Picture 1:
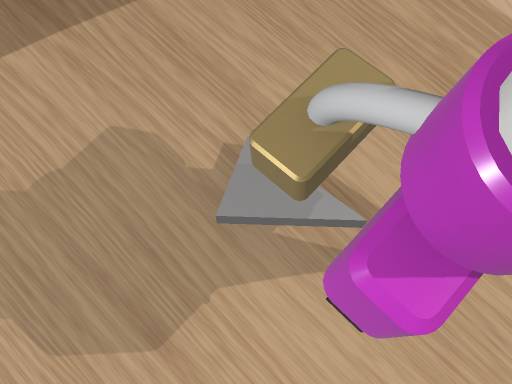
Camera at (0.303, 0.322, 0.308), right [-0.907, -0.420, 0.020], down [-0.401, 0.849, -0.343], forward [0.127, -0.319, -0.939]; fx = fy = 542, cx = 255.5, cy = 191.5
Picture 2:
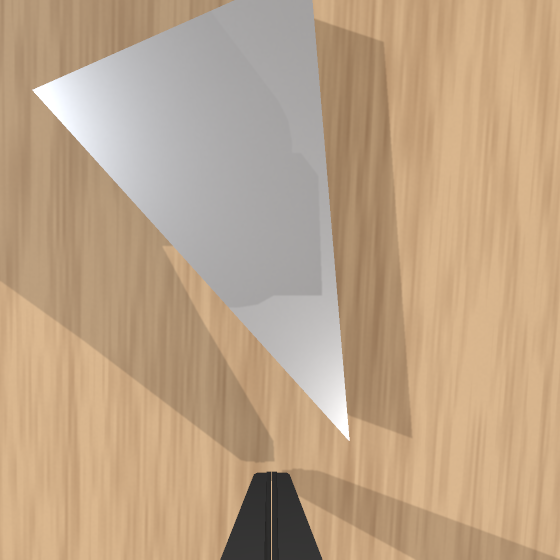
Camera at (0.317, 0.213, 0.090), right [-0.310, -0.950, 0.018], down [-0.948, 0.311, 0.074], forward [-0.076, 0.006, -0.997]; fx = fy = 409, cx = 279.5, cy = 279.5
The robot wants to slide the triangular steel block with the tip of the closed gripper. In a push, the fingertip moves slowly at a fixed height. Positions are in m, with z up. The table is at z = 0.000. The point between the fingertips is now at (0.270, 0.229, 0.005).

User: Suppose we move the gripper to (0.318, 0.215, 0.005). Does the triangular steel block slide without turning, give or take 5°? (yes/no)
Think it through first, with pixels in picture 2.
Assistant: The push goes from (271, 479) to (262, 250).
In picture 2, it goes mostly up.
The center of mass is at (236, 180).
The push's line passes right of the center of mass.
Pushing up, right of the center of mass, turns it counterclockwise.
Answer: no
